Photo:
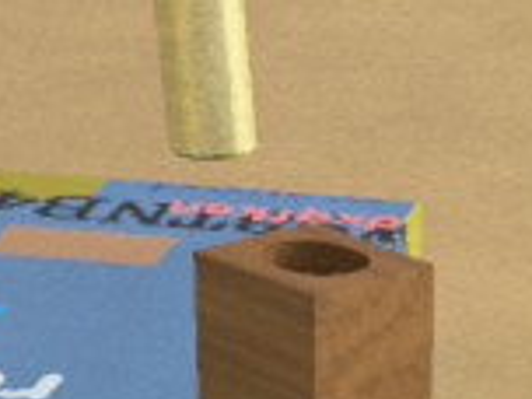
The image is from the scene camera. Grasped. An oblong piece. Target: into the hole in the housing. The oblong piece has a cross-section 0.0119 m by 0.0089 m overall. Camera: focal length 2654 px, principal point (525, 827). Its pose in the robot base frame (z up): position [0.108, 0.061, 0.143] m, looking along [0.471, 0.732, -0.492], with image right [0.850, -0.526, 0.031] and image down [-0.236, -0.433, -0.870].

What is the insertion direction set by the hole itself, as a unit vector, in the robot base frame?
[0.00, 0.00, -1.00]

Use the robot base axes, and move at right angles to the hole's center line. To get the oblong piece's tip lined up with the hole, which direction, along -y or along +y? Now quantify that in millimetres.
31.5 mm -y

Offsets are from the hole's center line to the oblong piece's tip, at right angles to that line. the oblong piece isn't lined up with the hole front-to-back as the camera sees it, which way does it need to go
forward, toward the camera

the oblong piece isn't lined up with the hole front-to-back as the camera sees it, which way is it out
back, away from the camera

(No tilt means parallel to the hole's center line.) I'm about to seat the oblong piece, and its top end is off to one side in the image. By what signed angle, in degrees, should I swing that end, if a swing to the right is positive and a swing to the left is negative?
4.5°

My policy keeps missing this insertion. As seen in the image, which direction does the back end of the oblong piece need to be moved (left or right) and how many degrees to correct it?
Right, 4.5 degrees

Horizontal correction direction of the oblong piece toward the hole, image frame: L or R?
R

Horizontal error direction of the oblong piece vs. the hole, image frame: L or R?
L

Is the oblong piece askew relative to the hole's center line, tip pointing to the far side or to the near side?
Near side

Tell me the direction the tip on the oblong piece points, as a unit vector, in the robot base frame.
[0.02, -0.13, -0.99]

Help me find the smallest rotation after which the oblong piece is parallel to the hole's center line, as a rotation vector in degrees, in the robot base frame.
[8, 1, 0]

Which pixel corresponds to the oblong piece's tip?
(213, 154)

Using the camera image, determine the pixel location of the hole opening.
(313, 257)

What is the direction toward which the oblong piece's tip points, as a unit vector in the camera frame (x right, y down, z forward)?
[0.06, 0.91, 0.40]

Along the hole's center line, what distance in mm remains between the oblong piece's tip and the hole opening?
3.1 mm

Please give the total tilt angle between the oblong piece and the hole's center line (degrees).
7.7
